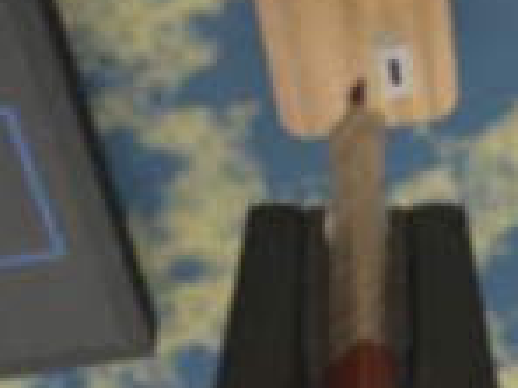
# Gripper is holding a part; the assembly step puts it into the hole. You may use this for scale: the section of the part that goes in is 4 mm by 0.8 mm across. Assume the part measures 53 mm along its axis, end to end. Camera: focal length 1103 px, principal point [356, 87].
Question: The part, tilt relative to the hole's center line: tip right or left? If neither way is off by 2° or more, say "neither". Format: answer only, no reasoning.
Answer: Right
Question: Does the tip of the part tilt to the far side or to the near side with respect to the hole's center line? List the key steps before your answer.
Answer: If it were straight, the part would be seen about 34° from end-on
It's seen about 48° from end-on
Its tail end leans 48 - 34 = 14° to the far side, so its tip points to the near side
Answer: Near side
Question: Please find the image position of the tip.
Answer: [357, 85]
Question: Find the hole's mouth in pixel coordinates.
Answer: [395, 72]
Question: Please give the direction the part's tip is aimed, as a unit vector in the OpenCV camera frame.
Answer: [0.00, -0.75, 0.67]
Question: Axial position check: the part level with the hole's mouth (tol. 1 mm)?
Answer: Yes
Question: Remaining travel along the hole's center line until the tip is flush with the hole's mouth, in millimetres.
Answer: 0.6 mm
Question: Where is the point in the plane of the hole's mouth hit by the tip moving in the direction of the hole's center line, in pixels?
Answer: [356, 83]
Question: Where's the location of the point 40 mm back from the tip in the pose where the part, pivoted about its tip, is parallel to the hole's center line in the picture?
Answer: [383, 289]
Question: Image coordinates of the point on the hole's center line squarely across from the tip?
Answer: [395, 75]
